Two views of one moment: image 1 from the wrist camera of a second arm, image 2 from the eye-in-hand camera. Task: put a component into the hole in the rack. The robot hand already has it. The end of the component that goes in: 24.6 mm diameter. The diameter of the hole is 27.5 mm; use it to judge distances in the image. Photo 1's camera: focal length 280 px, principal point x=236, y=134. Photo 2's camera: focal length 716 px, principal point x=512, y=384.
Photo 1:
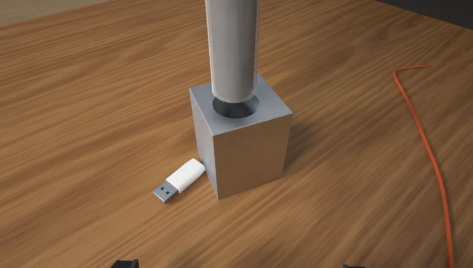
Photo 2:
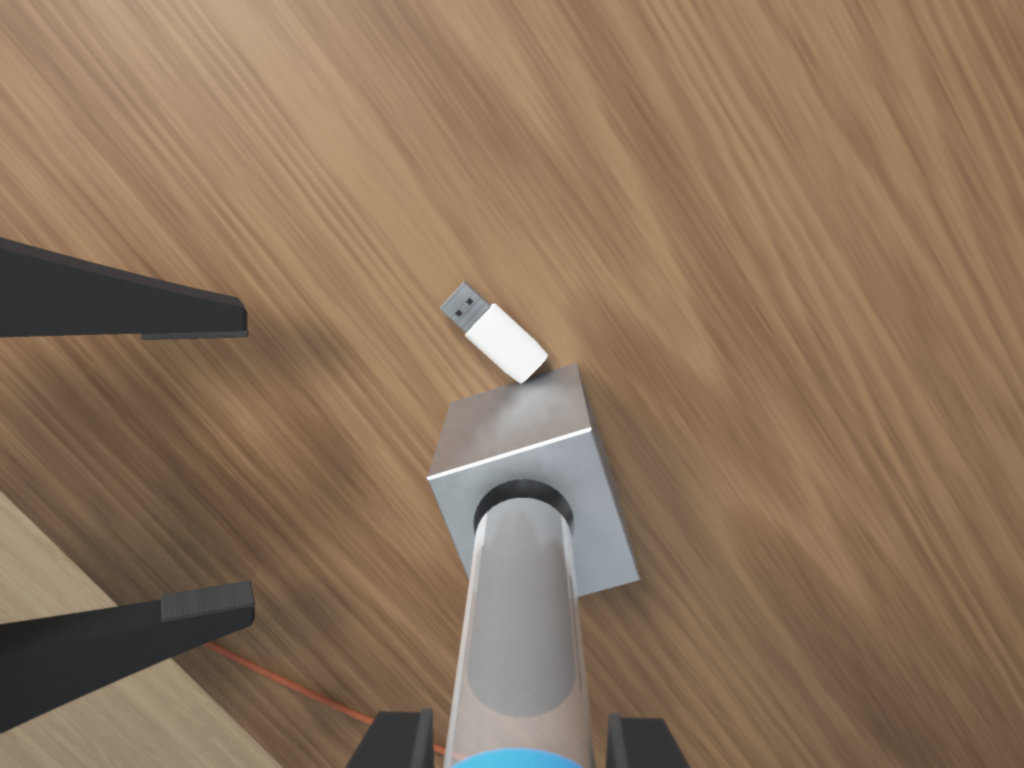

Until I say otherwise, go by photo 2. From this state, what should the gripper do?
It's lined up and straight, so guide it straight in.
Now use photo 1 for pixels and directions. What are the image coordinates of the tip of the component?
x=234, y=90
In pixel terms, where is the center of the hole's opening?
x=235, y=103
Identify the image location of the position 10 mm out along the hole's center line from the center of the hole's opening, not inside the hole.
x=235, y=88
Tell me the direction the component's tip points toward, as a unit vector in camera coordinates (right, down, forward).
[0.00, 0.71, 0.70]
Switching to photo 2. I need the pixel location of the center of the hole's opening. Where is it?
x=523, y=525
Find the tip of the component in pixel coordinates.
x=523, y=538
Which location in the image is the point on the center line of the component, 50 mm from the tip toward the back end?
x=521, y=671
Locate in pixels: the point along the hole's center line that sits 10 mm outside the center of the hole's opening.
x=523, y=544
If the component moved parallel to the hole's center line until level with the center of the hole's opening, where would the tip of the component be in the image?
x=523, y=522
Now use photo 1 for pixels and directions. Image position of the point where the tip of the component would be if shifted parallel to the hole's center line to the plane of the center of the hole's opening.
x=234, y=103
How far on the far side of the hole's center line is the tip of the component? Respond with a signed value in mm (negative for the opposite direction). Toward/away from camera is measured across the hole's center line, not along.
-0.1
